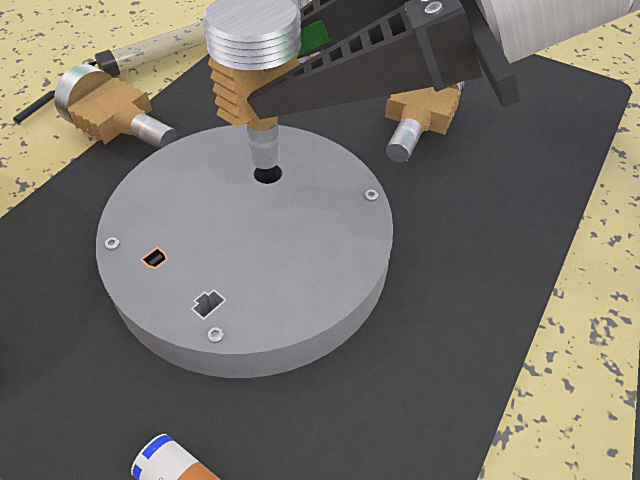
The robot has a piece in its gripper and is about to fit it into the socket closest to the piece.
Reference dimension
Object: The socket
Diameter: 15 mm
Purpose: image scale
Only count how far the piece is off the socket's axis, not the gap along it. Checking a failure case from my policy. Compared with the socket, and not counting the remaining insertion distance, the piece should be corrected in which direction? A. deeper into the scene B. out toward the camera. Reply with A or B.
A
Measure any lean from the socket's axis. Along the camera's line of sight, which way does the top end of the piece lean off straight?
Away from the camera
